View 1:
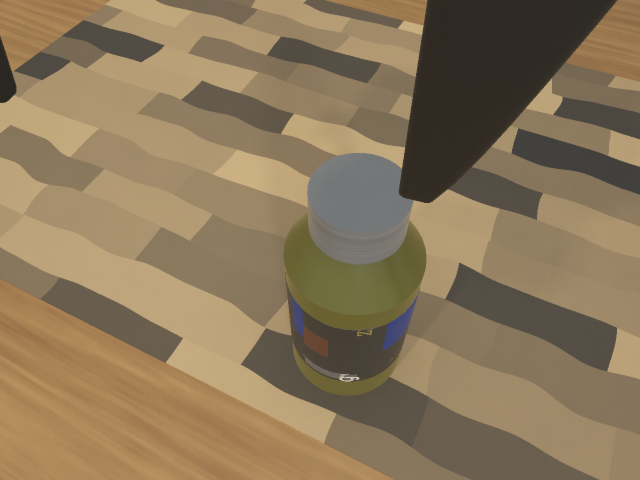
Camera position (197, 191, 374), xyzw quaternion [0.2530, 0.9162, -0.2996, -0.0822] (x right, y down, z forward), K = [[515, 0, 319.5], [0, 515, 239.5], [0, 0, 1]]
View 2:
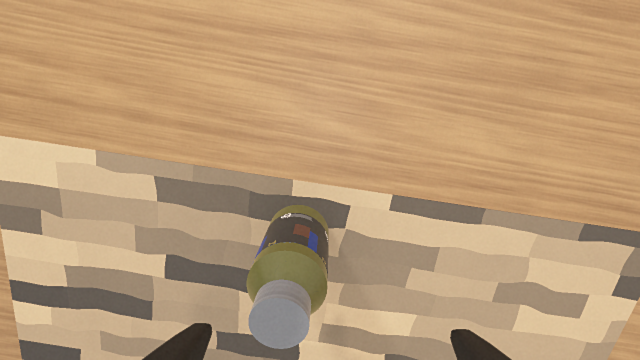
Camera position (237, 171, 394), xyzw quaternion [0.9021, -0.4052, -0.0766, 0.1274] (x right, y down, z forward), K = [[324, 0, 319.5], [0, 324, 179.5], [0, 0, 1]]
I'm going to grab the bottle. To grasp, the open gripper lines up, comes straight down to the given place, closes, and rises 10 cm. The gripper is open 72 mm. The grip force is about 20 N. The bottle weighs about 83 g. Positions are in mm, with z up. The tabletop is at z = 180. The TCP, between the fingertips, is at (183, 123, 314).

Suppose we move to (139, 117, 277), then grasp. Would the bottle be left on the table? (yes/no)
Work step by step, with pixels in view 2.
Open fingertips: (197, 334) and (357, 338)
Their height above the table: 97 mm
Way in: clear.
Between the pads: nothing. They close 4 mm short of it.
Answer: yes
